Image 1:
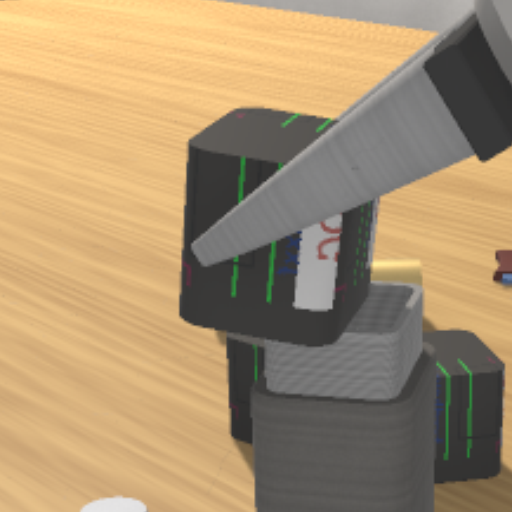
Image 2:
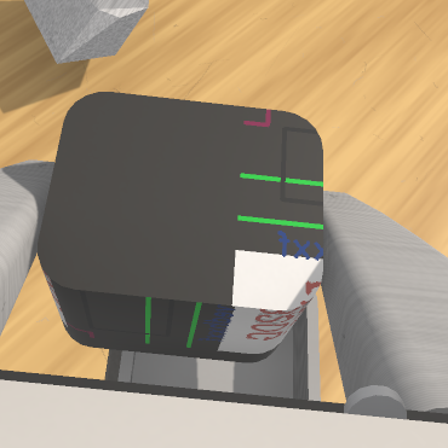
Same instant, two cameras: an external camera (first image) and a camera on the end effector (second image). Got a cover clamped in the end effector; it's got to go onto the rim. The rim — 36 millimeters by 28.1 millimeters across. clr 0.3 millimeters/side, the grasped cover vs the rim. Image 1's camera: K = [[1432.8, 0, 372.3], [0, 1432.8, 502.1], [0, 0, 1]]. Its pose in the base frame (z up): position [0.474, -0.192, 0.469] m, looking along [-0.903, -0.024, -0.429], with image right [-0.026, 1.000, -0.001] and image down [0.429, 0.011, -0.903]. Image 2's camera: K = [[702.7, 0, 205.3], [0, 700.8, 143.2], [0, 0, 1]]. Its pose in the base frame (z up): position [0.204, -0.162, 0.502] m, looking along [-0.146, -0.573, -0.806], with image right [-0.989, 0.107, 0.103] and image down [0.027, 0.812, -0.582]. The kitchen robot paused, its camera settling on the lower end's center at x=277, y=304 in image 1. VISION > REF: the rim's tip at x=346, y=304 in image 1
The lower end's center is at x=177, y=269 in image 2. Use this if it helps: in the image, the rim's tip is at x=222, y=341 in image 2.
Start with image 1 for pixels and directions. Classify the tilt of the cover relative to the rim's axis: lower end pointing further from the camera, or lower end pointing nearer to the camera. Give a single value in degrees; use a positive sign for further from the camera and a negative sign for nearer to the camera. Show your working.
If it were straight, the cover would be seen about 73° from end-on
It's seen about 70° from end-on
Its rear end leans 73 - 70 = 3° nearer to the camera, so its lower end points further from the camera
So: 3
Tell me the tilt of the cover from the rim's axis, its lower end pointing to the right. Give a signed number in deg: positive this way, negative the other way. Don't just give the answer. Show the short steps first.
Lower end at x=277, y=304
30 mm back along its center line: x=290, y=160
If it were straight, that would be at x=273, y=157
The difference has a component of 17.1 px to the right
At about 5.09 px/mm, that's 17.1 / 5.09 = 3.4 mm
Its rear end leans asin(3.4 / 30) = 7° that way, so its lower end points to the left
So: -7
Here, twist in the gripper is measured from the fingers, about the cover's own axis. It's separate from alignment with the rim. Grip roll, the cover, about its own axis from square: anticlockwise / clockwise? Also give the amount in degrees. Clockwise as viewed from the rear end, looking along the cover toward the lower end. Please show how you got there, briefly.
Across its lower end, its midline runs from x=202, y=290 to x=353, y=318
Square in the fingers, that would run from x=202, y=290 to x=353, y=318
So it's rolled about 0°
So: 0°
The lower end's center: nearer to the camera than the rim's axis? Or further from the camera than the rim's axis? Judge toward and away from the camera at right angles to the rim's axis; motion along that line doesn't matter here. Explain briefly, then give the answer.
Image 1: lower end at x=277, y=304, rim at x=346, y=304
Image 2: lower end at x=177, y=269, rim at x=222, y=341
Let g be the gap along the axis, d the offset away from image 1's camera, and s the offset to the right in image 1
s ≈ -14.4 mm
In image 1 it looks 0.2 mm out along the axis: 0.95 g + 0.3 d + 0.01 s = 0.2
In image 2 it looks -12.5 mm across the axis (right is positive): 0.87 d + 0.49 s = -12.5
Solving: g = 2.3 mm, d = -6.3 mm
So: nearer
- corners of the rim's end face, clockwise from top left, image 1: x=302, y=276, x=426, y=283, x=395, y=335, x=259, y=326
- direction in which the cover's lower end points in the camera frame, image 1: [-0.11, 0.88, 0.46]
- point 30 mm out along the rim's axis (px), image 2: x=247, y=270
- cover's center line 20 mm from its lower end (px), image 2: x=183, y=229
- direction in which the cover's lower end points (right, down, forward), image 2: [-0.08, 0.48, 0.87]
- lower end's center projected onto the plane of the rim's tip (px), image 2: x=177, y=274
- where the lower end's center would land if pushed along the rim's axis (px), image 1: x=277, y=314
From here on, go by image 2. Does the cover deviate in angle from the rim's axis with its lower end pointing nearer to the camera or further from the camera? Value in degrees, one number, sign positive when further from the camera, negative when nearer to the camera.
7
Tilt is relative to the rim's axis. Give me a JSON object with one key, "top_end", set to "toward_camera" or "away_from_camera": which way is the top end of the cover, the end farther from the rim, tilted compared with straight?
{"top_end": "toward_camera"}
